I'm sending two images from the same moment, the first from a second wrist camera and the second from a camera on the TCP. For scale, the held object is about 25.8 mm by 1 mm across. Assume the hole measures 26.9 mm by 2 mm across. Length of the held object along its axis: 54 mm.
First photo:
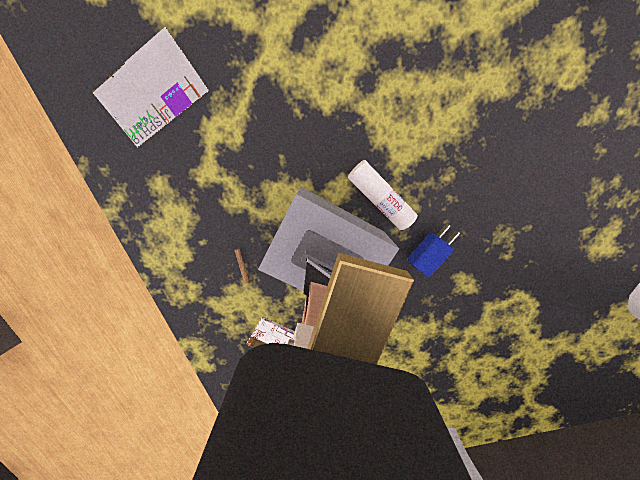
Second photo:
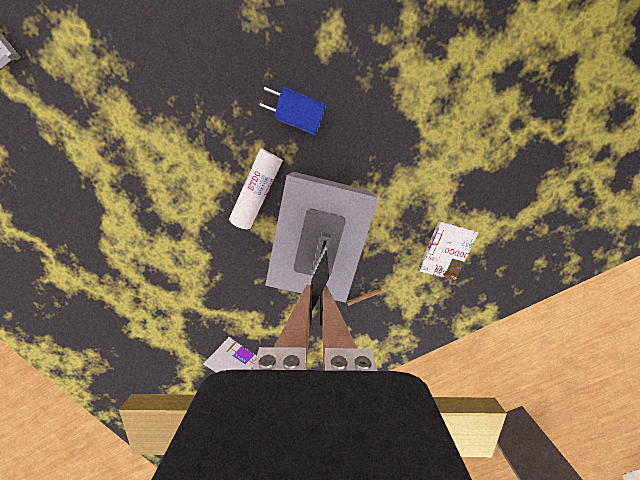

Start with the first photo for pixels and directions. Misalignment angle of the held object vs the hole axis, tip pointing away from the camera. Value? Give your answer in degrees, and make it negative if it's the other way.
0
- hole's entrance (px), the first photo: [321, 266]
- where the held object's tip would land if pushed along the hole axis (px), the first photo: [320, 264]
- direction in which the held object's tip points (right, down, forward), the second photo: [0.00, -0.31, 0.95]
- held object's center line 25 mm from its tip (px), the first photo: [320, 282]
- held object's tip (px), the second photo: [318, 260]
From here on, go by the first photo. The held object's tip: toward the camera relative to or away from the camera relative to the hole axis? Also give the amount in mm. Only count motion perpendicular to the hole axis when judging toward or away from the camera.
toward, 2.0 mm
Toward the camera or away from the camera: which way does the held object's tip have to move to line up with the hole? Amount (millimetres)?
away, 2.0 mm
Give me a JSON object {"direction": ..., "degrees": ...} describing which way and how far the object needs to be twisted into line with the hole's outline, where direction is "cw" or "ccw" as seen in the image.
{"direction": "ccw", "degrees": 11}
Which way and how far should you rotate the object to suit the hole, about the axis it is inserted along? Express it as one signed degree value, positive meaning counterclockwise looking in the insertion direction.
+11°
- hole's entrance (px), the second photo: [321, 256]
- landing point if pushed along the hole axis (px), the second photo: [318, 257]
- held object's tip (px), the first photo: [320, 266]
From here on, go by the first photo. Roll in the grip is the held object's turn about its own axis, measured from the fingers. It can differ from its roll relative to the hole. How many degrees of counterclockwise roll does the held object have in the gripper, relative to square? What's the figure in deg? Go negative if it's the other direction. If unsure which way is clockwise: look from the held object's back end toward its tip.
-23
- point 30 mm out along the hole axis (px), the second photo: [321, 272]
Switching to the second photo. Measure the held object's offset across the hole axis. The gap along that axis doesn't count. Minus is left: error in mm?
-1.7 mm
